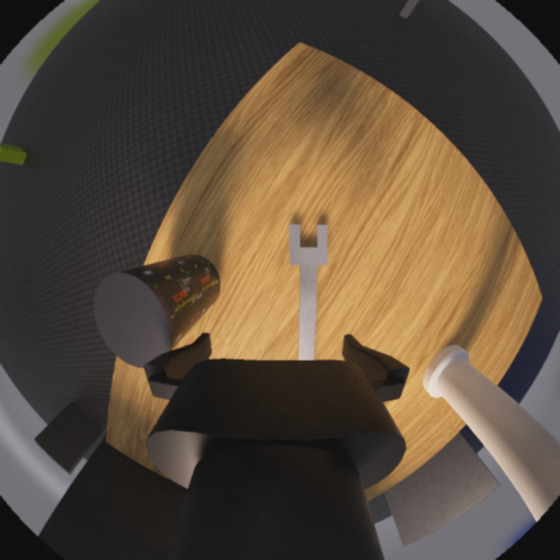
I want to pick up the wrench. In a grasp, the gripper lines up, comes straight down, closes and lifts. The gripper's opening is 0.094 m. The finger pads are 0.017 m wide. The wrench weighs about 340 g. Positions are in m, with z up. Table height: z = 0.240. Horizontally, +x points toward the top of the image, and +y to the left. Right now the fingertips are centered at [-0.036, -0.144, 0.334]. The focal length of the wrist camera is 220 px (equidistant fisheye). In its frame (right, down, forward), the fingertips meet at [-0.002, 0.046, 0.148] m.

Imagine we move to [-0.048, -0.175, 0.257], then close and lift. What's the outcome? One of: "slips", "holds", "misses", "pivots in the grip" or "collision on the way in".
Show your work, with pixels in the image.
Open fingertips: [262, 320] and [350, 319]
Their height above the table: 0.017 m
Way in: clear.
Between the pads: nothing. They close 0.006 m short of it.
Answer: misses
